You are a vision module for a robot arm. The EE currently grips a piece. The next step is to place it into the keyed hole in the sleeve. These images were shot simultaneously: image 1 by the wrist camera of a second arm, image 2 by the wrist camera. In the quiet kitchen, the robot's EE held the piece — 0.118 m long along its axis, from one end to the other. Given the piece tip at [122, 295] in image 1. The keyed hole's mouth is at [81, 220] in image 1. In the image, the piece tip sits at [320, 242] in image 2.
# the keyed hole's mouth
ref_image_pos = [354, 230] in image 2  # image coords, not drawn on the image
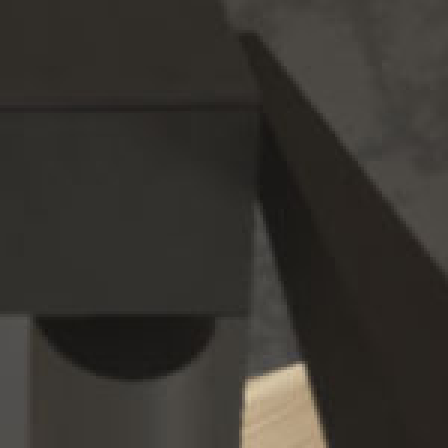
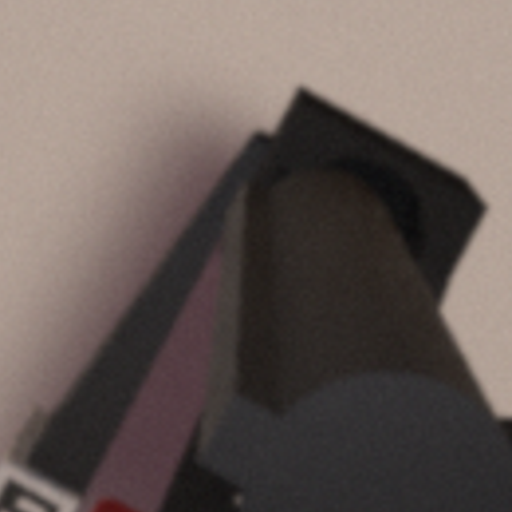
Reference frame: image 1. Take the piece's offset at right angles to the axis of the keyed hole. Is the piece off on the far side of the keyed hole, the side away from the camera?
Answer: No

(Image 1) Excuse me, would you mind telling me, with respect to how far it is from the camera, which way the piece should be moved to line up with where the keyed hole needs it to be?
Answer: Farther from the camera

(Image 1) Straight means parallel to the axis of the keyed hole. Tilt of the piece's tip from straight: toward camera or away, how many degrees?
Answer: Toward, 2°

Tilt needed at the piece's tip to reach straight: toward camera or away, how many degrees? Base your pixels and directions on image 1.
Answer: Away, 2°

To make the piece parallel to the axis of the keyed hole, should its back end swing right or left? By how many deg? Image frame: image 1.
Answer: Right, 1 degree
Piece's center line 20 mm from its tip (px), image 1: [118, 405]
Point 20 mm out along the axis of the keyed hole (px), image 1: [80, 335]
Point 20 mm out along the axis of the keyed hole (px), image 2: [359, 256]
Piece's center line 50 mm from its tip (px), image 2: [338, 317]
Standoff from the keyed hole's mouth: 10 mm
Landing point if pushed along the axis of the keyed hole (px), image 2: [319, 230]
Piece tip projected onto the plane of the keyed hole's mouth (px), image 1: [123, 236]

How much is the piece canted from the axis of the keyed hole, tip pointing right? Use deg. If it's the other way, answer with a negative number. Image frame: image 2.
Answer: -1
